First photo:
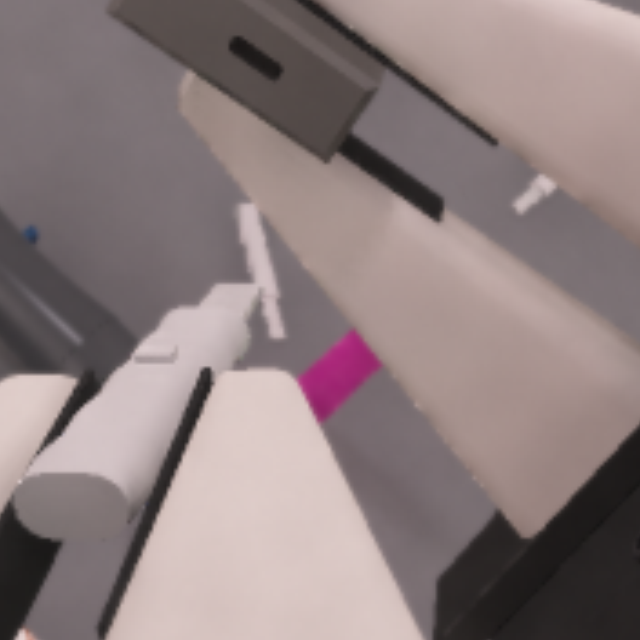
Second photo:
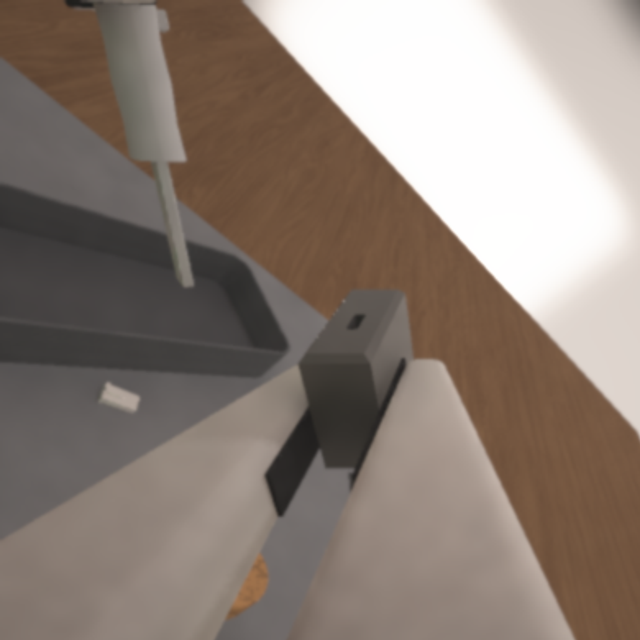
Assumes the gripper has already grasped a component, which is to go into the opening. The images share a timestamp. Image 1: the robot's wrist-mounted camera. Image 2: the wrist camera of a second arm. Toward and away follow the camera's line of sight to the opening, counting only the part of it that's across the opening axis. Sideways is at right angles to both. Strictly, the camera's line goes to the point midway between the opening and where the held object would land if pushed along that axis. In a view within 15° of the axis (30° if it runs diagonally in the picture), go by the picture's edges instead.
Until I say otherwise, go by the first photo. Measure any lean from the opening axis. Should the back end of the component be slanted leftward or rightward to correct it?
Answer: It should be slanted rightward.

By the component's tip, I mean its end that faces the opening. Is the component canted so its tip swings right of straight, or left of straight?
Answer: Right

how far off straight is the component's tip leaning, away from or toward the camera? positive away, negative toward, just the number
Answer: +4°

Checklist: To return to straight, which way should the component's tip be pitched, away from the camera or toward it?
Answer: The tip should be pitched 4° toward the camera.

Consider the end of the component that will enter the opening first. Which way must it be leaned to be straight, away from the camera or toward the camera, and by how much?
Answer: Toward the camera, 4°

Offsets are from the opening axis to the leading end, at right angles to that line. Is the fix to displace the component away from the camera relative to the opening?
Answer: No

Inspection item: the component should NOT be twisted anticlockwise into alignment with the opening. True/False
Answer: True

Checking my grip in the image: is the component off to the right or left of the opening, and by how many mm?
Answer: Right, 8.4 mm

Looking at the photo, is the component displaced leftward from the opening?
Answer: No

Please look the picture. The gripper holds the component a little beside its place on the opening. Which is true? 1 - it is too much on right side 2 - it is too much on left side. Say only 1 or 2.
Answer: 1
